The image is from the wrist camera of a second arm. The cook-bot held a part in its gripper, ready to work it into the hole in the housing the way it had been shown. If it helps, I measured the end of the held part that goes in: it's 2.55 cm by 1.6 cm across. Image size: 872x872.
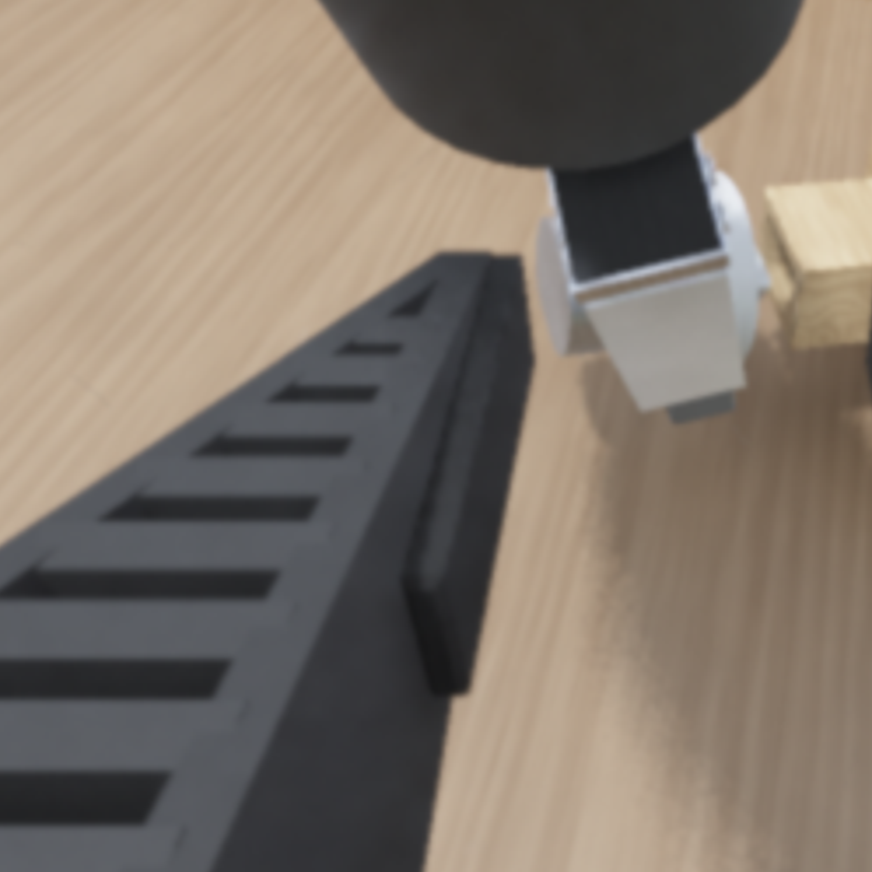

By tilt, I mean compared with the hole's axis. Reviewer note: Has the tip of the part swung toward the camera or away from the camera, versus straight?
The tip has swung 9° away from the camera.

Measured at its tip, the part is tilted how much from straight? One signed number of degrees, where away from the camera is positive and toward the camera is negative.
+9°

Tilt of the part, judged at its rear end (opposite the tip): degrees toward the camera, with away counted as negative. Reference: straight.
9°

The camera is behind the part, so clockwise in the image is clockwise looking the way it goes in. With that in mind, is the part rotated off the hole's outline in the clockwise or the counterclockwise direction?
It's rotated off in the clockwise direction.

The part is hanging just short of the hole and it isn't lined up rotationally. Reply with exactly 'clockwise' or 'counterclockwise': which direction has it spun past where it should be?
clockwise
